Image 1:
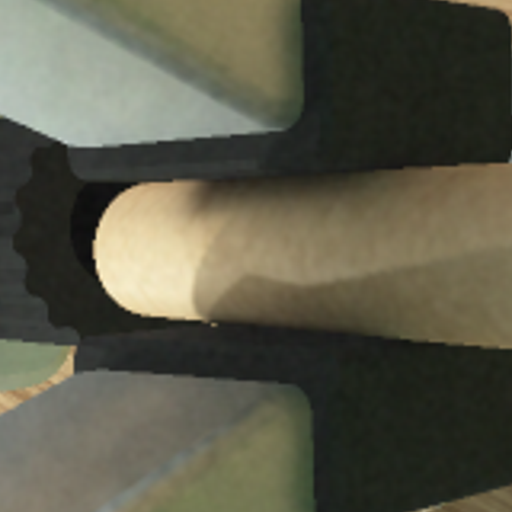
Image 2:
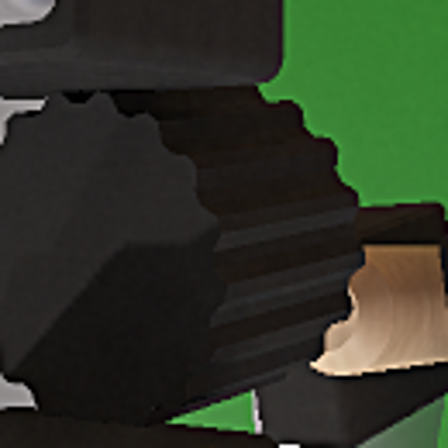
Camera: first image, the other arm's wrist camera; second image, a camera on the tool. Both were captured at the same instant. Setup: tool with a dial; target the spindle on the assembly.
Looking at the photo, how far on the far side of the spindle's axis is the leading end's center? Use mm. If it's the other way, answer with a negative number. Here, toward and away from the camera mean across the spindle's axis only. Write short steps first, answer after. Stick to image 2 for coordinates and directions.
Image 2: leading end at (230, 234), spindle at (323, 312)
Image 1: leading end at (121, 227), spindle at (141, 249)
Let g be the gap along the axis, d the offset away from image 2's camera, and s the offset downward in image 2
s ≈ -5.3 mm
In image 2 it looks 5.3 mm out along the axis: 0.53 g + 0.85 d + 0.04 s = 5.3
In image 1 it looks -1.7 mm across the axis (down is positive): 1.0 d + 0.05 s = -1.7
Solving: g = 12.7 mm, d = -1.4 mm
Final answer: -1.4
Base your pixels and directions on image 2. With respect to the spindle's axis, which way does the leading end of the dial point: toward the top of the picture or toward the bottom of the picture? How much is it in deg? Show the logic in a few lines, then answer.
Leading end at (230, 234)
10 mm back along its center line: (130, 254)
If it were straight, that would be at (129, 234)
The difference has a component of 20.3 px toward the bottom of the picture
At about 17.55 px/mm, that's 20.3 / 17.55 = 1.2 mm
Its rear end leans asin(1.2 / 10) = 7° that way, so its leading end points toward the top of the picture
Final answer: up, 7°
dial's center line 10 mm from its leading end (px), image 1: (50, 228)
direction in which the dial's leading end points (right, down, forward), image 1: [0.71, -0.01, -0.70]
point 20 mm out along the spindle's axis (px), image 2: (144, 326)
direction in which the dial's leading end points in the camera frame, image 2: [0.62, -0.10, 0.78]
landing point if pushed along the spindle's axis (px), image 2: (337, 234)
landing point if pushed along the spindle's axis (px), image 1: (208, 226)
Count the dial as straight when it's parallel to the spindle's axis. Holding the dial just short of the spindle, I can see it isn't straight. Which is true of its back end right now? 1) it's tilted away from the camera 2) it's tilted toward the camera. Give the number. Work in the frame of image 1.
2
